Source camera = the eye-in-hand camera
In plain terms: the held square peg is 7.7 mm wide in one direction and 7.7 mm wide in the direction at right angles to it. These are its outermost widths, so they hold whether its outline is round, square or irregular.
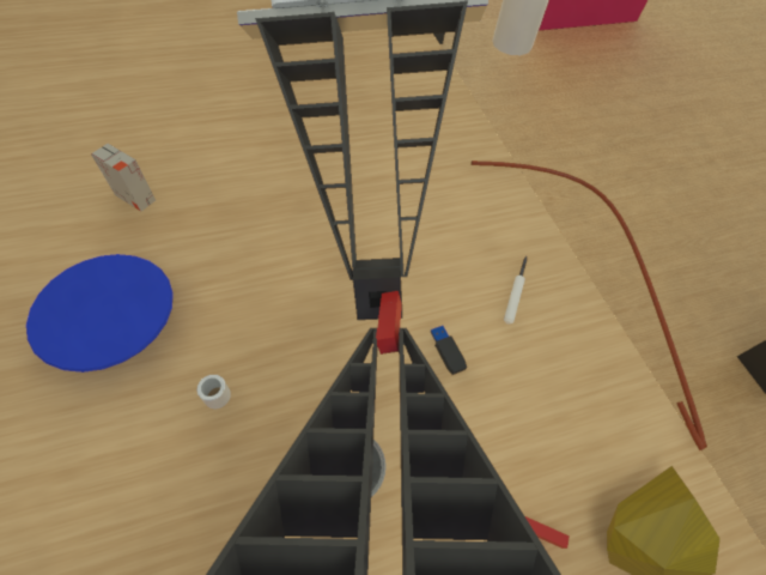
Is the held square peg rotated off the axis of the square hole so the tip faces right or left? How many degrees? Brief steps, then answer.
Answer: Tip at [391, 299]
30 mm back along its center line: [387, 337]
If it were straight, that would be at [391, 334]
The difference has a component of 3.8 px left
At about 2.4 px/mm, that's 3.8 / 2.4 = 1.6 mm
Its tail end leans asin(1.6 / 30) = 3° that way, so its tip points right
So: 3 degrees right

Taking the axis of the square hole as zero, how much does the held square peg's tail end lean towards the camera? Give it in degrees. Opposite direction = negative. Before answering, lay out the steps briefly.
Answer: If it were straight, the held square peg would be seen about 30° from end-on
It's seen about 33° from end-on
Its tail end leans 33 - 30 = 3° farther from the camera, so its tip points closer to the camera
So: -3

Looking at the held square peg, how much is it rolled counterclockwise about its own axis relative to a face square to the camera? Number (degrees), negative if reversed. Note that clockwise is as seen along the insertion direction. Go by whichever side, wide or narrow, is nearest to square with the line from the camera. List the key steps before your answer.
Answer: Across its tip, its midline runs from [384, 300] to [399, 297]
Square to the camera, that would run from [383, 298] to [400, 299]
So it's rolled about 18° counterclockwise
So: +18

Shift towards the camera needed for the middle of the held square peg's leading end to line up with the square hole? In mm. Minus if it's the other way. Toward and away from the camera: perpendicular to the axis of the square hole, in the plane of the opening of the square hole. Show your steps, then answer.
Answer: Tip at [391, 299], square hole at [378, 299]
Gap along the axis ≈ 0.5 mm
Pushed straight in, it lands at [391, 298]
Its miss has a component of 1.3 px closer to the camera
Scale that way ≈ 1.82 px/mm
Offset = 1.3 / 1.82 = 0.7 mm
So: -0.7

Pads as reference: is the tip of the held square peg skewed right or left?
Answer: Right
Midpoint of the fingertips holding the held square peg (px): [388, 334]
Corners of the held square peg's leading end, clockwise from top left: [382, 293], [398, 290], [401, 304], [386, 307]
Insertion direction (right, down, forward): [0.02, -0.47, 0.88]
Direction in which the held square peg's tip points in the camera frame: [0.07, -0.52, 0.85]
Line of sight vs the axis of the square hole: 30 degrees
